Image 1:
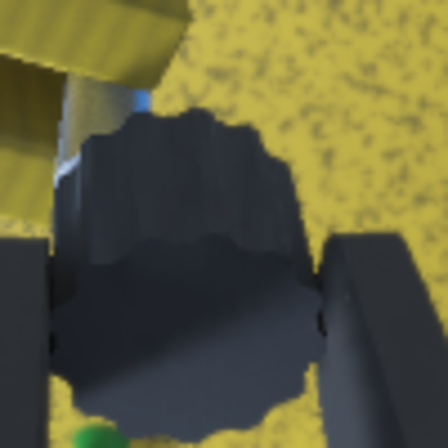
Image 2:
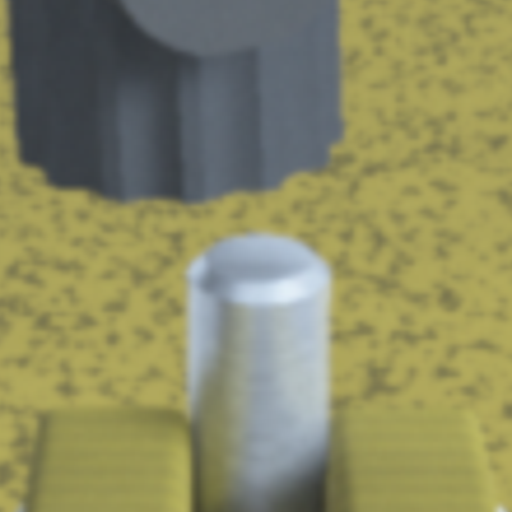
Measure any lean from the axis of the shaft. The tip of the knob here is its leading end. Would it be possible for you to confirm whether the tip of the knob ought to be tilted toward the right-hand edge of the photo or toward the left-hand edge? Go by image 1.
It ought to be tilted toward the right-hand edge.

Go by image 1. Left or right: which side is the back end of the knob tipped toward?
Right

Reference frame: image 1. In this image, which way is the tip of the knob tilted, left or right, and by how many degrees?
Left, 2.6 degrees

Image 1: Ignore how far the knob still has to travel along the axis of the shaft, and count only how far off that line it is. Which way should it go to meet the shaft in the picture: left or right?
Left

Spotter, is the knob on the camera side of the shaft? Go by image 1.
Yes

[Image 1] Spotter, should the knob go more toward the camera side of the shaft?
No
